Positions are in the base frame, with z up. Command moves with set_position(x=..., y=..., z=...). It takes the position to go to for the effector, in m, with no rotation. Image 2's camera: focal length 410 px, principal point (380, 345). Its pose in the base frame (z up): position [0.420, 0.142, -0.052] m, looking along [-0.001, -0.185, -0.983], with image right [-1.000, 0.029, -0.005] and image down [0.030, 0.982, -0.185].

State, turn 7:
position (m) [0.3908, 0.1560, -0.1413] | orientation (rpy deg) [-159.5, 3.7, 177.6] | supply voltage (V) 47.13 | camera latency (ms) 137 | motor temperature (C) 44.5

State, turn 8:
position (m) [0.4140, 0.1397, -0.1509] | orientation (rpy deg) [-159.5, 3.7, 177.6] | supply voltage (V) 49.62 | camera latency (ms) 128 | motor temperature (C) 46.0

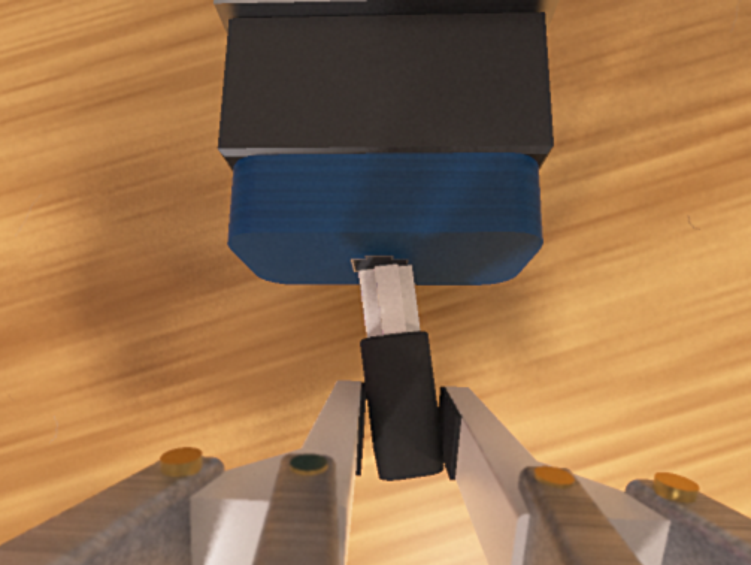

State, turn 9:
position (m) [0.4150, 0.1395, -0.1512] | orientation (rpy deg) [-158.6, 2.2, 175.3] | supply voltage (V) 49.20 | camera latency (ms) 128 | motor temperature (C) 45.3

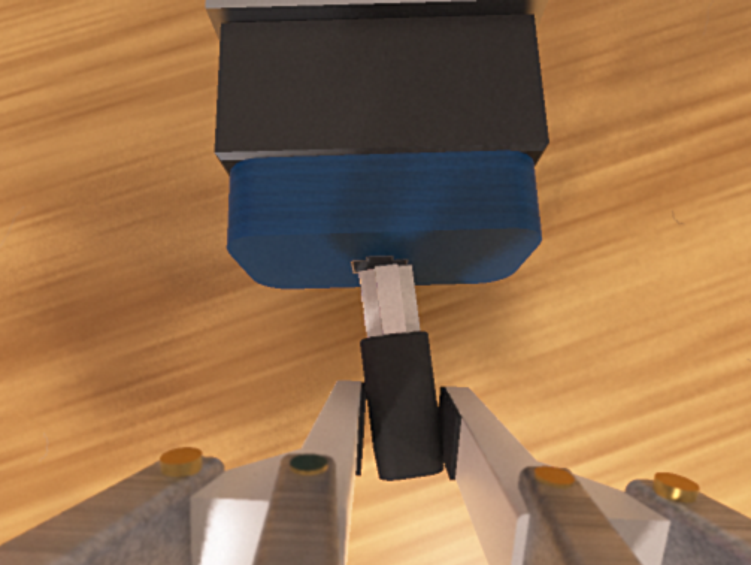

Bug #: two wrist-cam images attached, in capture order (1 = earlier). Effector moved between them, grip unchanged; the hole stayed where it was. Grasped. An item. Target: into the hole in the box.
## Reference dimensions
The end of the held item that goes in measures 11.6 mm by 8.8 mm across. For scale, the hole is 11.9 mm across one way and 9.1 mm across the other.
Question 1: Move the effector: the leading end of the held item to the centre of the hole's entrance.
set_position(x=0.4161, y=0.1383, z=-0.1517)
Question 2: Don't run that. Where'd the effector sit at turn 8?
[0.4140, 0.1397, -0.1509]
